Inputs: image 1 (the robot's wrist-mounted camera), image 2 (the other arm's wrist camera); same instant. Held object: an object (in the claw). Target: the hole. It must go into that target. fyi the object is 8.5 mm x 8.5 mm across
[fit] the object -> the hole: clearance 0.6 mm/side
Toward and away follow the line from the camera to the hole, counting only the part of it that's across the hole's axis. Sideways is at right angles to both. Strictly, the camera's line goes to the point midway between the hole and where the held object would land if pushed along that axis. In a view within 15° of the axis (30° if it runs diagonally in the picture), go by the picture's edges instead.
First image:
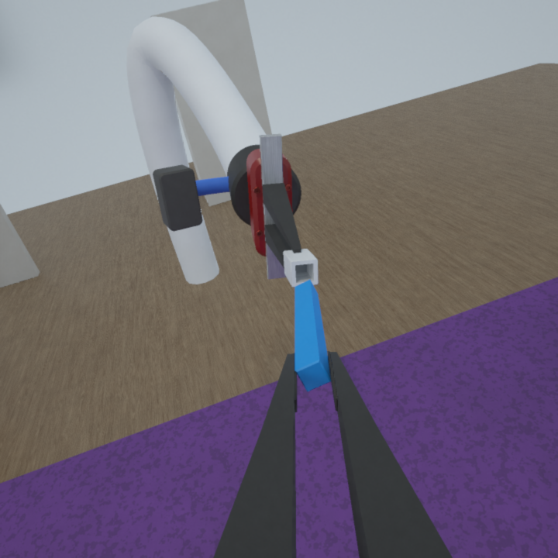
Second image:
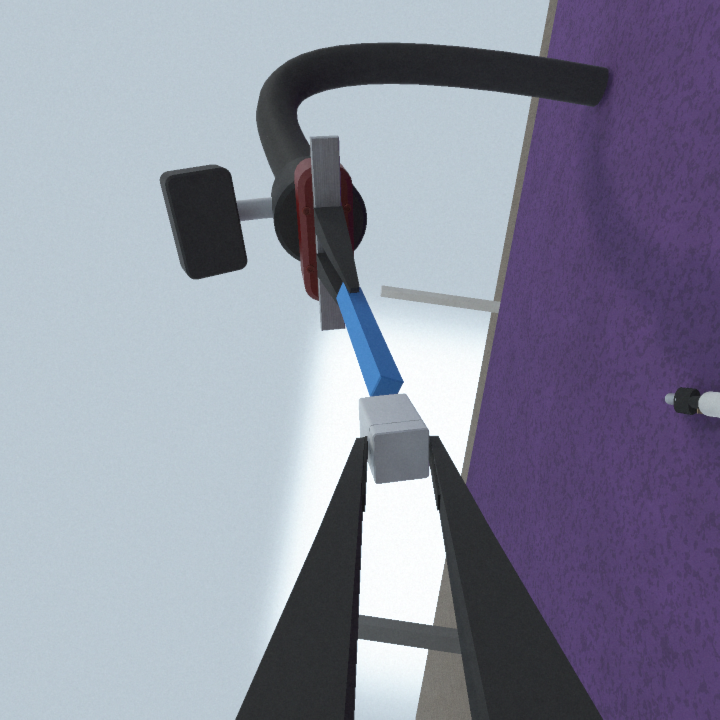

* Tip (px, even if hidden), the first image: (306, 290)
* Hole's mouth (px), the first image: (304, 273)
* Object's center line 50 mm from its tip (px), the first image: (309, 331)
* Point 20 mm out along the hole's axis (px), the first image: (313, 284)
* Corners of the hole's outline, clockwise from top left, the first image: (295, 265), (313, 263), (314, 280), (296, 282)
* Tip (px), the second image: (387, 390)
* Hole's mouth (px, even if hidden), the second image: (383, 417)
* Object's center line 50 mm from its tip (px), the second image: (360, 323)
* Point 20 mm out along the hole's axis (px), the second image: (371, 392)
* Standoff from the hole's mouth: 14.7 mm
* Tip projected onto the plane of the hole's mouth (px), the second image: (397, 408)
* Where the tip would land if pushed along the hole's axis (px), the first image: (300, 281)
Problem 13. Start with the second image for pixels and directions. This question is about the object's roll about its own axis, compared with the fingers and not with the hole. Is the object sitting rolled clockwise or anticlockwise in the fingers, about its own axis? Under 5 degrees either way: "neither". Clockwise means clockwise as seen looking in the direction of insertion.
Anticlockwise
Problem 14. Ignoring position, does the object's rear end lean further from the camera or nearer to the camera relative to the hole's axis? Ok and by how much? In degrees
Nearer, 10 degrees
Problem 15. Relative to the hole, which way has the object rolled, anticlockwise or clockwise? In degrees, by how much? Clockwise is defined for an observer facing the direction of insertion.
Anticlockwise, 24 degrees
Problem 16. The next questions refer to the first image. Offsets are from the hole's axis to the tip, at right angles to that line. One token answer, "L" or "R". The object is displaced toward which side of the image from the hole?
L
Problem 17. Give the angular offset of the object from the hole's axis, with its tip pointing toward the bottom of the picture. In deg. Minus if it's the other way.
0
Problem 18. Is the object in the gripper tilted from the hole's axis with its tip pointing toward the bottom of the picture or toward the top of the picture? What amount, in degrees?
0 degrees
